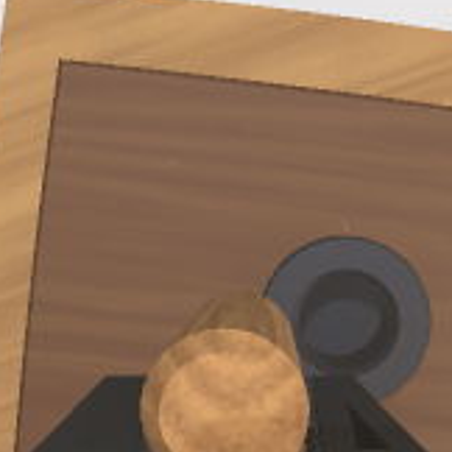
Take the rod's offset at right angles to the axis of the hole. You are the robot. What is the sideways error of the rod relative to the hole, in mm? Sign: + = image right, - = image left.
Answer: -18 mm

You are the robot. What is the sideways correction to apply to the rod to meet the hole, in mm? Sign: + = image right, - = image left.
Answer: +18 mm
